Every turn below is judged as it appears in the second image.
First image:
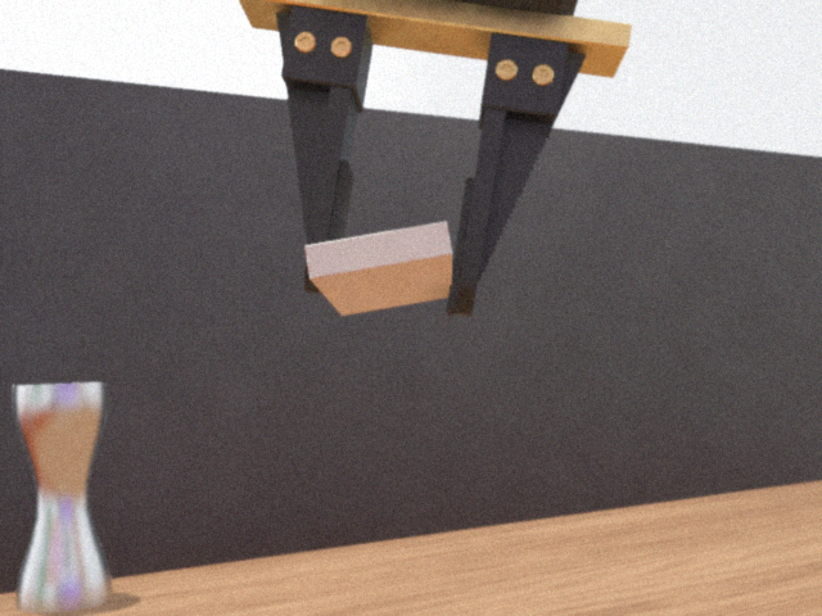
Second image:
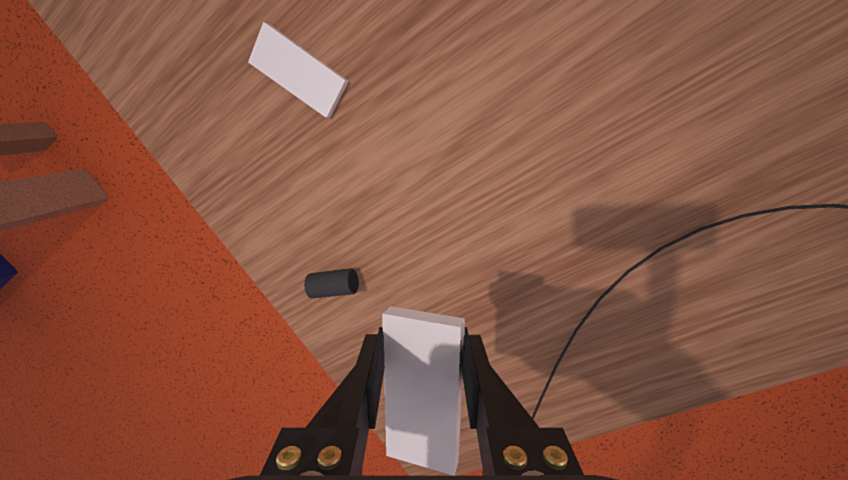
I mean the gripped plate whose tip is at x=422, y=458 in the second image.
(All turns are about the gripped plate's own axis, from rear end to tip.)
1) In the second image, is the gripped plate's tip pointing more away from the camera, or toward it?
Away
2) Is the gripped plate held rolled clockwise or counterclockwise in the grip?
Clockwise
